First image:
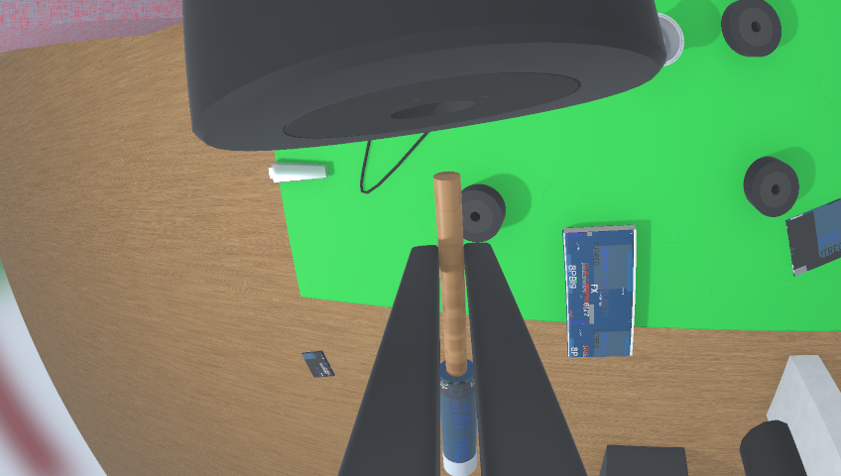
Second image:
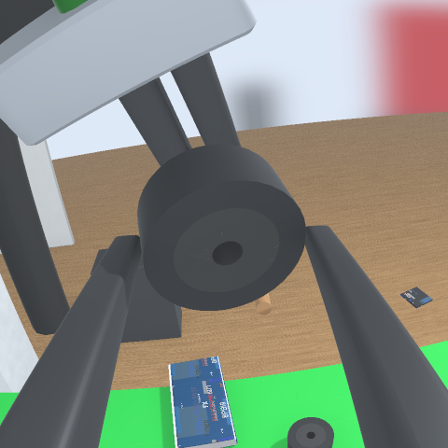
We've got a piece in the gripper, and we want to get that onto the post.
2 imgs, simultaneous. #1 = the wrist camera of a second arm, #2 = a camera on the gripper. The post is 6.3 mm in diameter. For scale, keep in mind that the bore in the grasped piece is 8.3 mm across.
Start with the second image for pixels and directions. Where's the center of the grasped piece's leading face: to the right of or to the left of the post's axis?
Left

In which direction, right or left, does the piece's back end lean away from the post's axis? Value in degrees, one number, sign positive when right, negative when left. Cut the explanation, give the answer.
10

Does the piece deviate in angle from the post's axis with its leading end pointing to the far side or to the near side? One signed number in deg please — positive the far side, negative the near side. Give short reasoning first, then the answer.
If it were straight, the piece would be seen about 19° from end-on
It's seen about 37° from end-on
Its back end leans 37 - 19 = 18° to the far side, so its leading end points to the near side
Final answer: -18

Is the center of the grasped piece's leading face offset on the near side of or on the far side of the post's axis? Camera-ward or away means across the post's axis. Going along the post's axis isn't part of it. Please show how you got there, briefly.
The second image: leading end at (211, 209), post at (263, 308)
The first image: leading end at (432, 110), post at (446, 175)
Let g be the gap along the axis, d the offset away from the second image's camera, and s the offset to the right in the second image
s ≈ -13.5 mm
In the second image it looks -31.4 mm out along the axis: 0.55 g + 0.84 d + 0.06 s = -31.4
In the first image it looks 6.4 mm out along the axis: 0.94 g + 0.33 d + 0.09 s = 6.4
Solving: g = 27.1 mm, d = -54.2 mm
Final answer: Near side

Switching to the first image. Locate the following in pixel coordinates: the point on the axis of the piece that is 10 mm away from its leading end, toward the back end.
(416, 14)

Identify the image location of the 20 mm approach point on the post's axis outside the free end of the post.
(441, 89)

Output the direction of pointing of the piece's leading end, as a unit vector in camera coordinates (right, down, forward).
[0.16, 0.98, 0.13]

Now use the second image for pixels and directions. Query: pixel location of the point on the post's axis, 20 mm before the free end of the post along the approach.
(269, 337)

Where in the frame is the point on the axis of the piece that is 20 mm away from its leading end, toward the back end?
(227, 253)

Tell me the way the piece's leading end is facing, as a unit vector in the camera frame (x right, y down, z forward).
[-0.17, -0.59, 0.79]

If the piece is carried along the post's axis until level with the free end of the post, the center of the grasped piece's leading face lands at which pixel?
(211, 184)

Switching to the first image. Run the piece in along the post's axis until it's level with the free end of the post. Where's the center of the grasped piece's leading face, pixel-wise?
(447, 332)
